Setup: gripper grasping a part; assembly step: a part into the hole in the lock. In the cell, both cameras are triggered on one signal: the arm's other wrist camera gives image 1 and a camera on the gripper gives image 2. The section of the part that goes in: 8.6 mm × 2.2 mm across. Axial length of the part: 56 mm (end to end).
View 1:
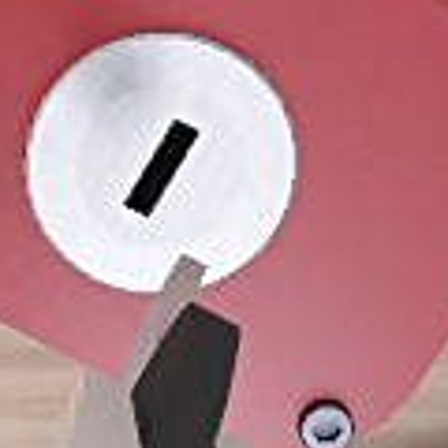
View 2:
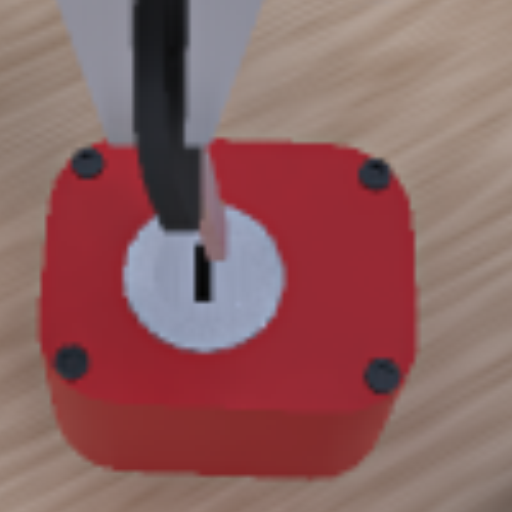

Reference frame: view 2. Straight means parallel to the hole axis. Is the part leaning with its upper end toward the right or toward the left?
Its upper end is leaning toward the left.
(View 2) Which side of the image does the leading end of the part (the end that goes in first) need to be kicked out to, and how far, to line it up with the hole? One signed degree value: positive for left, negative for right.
9°
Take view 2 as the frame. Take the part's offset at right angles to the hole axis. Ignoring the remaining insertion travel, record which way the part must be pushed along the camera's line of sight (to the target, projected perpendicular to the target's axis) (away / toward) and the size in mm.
Away, 3.1 mm
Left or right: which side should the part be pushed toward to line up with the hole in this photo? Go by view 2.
left
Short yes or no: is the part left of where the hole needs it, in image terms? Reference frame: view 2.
No
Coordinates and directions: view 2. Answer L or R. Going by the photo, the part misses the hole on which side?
R
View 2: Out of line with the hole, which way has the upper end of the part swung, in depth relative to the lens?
Toward the lens
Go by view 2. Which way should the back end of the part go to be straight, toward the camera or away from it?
Away from the camera, by 5°.
